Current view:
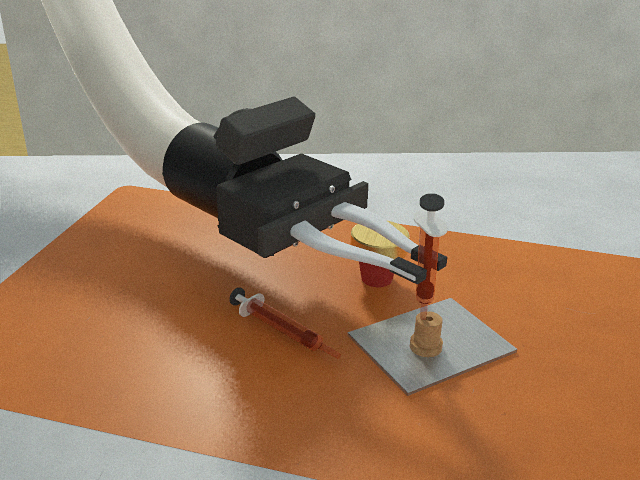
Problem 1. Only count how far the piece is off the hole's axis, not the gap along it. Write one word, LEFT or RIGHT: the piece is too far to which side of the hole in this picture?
LEFT
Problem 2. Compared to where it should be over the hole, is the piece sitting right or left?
left
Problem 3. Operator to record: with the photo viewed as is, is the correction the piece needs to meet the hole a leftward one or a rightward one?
Rightward
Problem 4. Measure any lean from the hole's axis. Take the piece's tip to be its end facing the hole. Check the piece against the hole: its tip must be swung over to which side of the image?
Left
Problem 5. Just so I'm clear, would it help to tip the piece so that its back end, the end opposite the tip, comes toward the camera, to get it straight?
No
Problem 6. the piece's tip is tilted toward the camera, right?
no
